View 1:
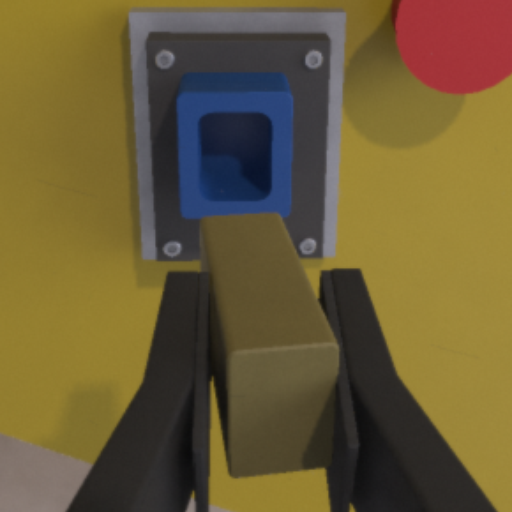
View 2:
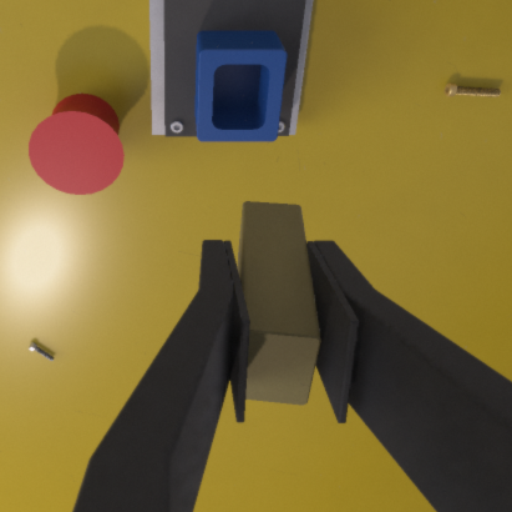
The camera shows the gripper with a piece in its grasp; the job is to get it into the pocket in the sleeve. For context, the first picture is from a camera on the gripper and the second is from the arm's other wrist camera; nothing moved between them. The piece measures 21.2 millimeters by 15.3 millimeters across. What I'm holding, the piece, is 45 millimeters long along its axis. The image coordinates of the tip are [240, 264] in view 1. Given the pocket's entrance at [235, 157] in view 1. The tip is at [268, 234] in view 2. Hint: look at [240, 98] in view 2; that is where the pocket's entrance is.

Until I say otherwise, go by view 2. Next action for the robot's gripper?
Swing the piece's back end 6° right, pivoting on its tip. Move the piece 2 mm right and 6 mm towards the camera. Then slide it straight in.

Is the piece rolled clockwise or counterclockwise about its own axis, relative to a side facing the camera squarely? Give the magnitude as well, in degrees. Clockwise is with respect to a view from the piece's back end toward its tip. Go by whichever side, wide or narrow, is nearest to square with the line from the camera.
clockwise, 8°
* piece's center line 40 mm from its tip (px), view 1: [276, 391]
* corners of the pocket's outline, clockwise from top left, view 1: [197, 112], [272, 112], [271, 200], [199, 201]
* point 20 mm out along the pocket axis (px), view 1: [236, 183]
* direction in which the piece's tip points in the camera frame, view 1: [-0.18, -0.35, 0.92]
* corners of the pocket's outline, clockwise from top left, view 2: [214, 64], [271, 64], [264, 129], [211, 129]
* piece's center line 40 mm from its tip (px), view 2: [274, 350]
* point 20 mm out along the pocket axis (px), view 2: [246, 120]
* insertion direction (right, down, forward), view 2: [0.01, -0.53, 0.85]
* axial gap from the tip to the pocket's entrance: 77 mm
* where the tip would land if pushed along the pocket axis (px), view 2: [238, 113]
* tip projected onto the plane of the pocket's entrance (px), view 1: [235, 136]
